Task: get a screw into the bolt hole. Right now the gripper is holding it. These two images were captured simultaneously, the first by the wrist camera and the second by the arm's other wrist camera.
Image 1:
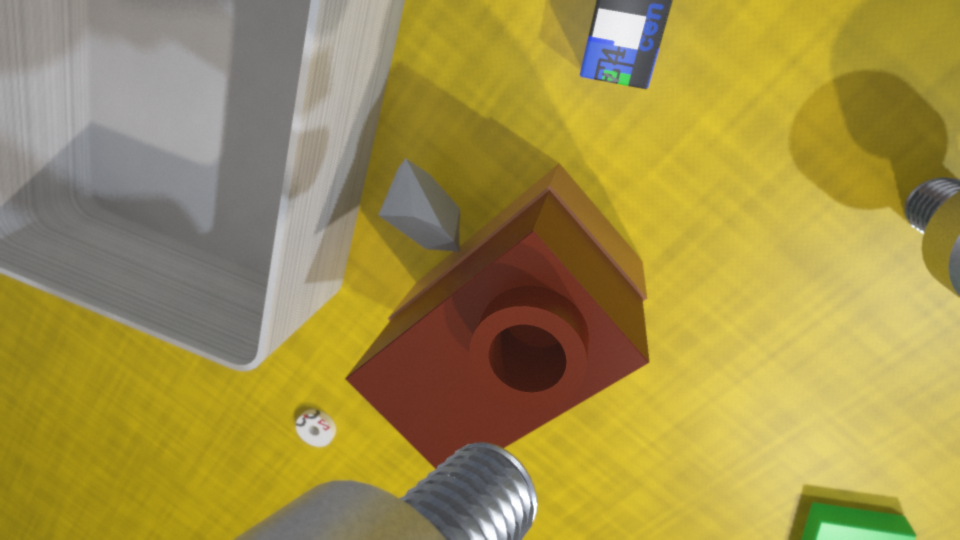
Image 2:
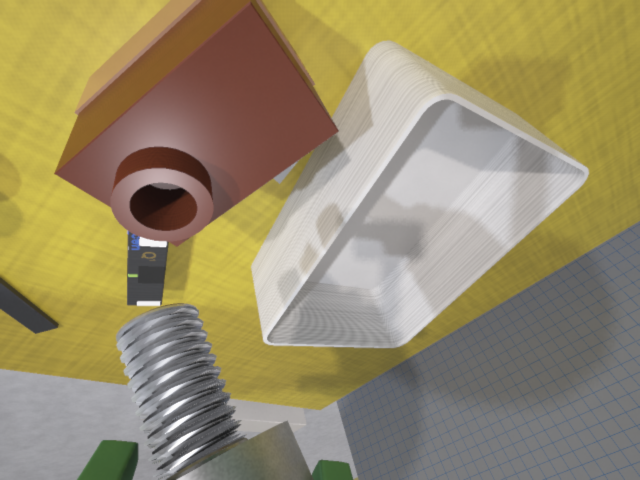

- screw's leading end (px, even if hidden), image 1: (492, 488)
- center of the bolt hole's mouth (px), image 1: (526, 359)
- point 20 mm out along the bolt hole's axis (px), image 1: (514, 404)
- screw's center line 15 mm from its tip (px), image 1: (451, 531)
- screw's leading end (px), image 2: (158, 322)
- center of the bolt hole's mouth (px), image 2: (164, 208)
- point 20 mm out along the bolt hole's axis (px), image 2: (162, 251)
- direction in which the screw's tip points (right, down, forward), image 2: [-0.47, -0.79, 0.40]
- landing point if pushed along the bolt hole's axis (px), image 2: (164, 205)
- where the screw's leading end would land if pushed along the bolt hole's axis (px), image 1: (526, 362)
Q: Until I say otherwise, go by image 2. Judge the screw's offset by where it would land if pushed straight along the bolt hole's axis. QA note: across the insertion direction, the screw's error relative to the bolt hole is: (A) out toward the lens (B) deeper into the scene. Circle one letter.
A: A
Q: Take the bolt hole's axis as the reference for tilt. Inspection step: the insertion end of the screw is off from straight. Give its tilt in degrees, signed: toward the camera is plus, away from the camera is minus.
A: 10°
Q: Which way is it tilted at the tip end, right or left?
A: left
